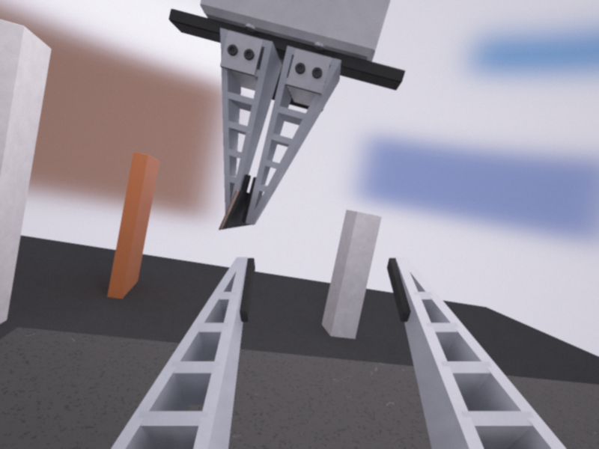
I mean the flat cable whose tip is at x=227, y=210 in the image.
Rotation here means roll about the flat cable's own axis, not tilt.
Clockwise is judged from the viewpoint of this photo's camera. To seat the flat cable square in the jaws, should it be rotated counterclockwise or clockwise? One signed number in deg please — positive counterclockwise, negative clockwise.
9

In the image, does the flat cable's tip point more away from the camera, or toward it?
toward
